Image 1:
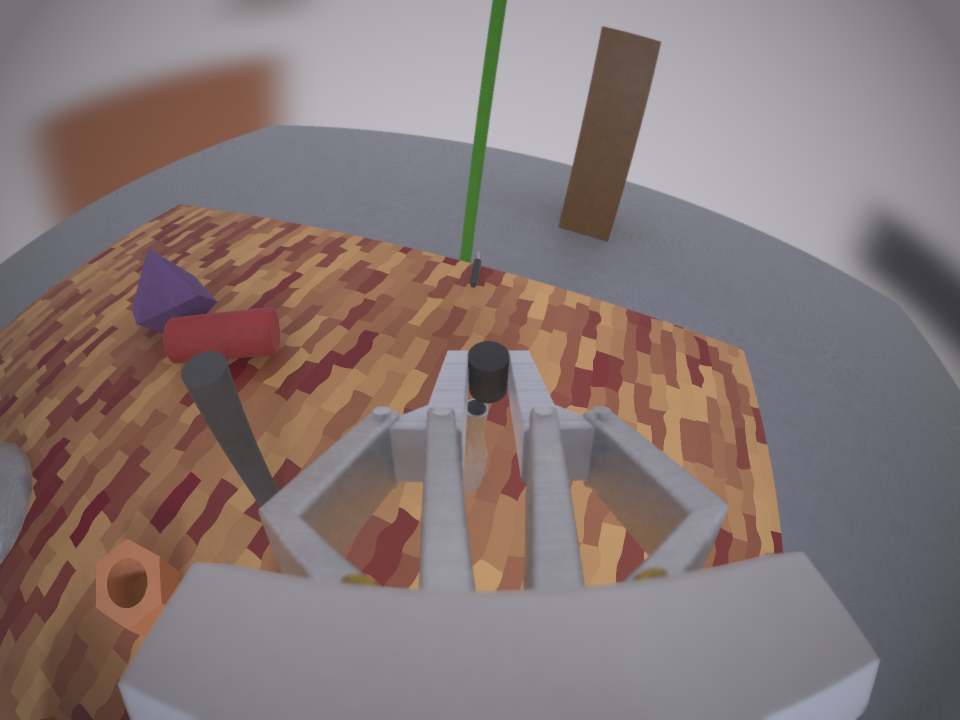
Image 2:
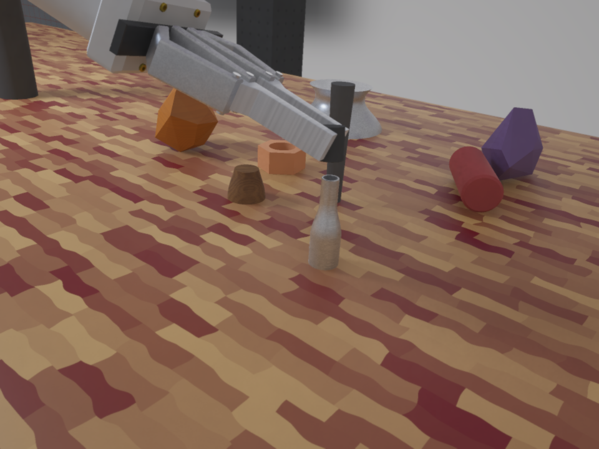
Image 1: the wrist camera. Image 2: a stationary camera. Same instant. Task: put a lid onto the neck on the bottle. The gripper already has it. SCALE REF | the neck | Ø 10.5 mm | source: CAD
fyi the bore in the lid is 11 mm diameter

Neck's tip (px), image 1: (476, 407)
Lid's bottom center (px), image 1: (487, 388)
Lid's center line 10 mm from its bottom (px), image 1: (488, 372)
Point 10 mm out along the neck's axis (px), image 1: (479, 391)
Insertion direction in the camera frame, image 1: [-0.12, 0.73, 0.67]
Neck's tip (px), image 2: (330, 177)
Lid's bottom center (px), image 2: (330, 160)
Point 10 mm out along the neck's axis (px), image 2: (332, 161)
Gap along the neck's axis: 12 mm
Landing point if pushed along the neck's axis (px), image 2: (328, 179)
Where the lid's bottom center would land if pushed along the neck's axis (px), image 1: (484, 407)
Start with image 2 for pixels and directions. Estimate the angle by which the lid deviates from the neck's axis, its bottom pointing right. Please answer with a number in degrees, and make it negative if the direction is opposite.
+3
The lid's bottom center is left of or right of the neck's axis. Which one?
Left
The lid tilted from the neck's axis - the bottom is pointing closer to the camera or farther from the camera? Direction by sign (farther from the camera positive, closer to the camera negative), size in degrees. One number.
-8
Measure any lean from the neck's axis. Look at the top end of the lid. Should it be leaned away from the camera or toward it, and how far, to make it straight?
Toward the camera, 8 degrees
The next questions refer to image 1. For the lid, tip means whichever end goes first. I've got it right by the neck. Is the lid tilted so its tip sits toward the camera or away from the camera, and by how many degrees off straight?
Tip away from the camera, 6°
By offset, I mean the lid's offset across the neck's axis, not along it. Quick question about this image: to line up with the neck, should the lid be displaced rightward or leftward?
It should be displaced leftward.
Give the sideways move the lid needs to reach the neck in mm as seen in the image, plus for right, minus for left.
-3 mm
